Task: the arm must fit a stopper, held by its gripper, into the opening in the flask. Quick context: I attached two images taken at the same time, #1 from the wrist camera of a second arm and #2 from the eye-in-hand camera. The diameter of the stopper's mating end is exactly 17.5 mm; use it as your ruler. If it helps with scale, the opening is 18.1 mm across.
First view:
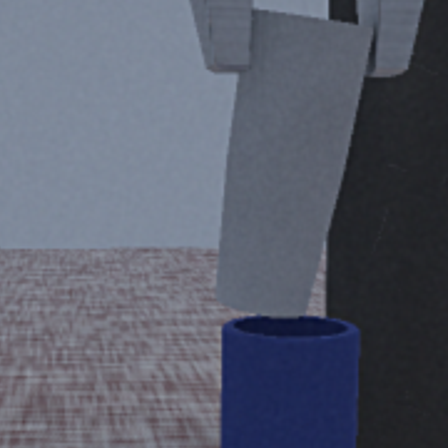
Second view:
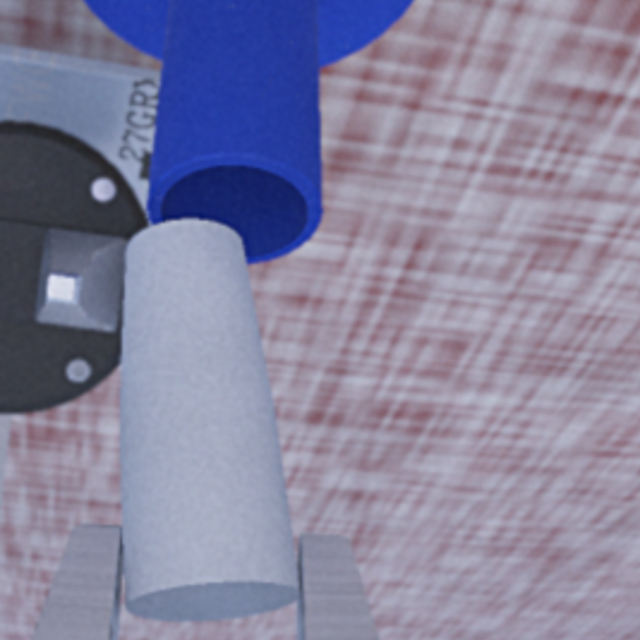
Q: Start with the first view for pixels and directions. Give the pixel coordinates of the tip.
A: (260, 303)

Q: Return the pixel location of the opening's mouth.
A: (290, 326)

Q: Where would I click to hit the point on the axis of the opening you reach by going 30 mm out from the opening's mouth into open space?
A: (295, 134)

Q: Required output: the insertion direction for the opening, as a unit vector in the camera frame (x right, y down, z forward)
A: [-0.01, 0.99, 0.13]

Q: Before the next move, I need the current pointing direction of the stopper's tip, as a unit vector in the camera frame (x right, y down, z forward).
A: [-0.16, 0.97, 0.20]

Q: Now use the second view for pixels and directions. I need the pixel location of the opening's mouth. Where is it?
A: (234, 214)

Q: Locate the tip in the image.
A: (184, 250)

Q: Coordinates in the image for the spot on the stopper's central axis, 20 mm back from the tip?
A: (196, 402)

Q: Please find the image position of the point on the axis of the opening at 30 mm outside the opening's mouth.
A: (226, 432)

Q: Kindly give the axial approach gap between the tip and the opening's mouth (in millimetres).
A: 4.1

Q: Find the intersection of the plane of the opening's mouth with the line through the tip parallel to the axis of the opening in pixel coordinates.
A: (186, 224)

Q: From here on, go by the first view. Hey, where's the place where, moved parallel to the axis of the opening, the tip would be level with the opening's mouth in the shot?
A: (260, 330)

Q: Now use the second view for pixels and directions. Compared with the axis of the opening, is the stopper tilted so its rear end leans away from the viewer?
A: Yes

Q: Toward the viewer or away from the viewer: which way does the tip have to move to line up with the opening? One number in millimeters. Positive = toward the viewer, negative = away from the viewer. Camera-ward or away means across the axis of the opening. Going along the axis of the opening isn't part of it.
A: +2.5

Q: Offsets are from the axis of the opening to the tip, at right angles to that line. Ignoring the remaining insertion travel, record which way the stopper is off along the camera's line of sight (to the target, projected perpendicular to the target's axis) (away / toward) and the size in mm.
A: Away, 2.5 mm
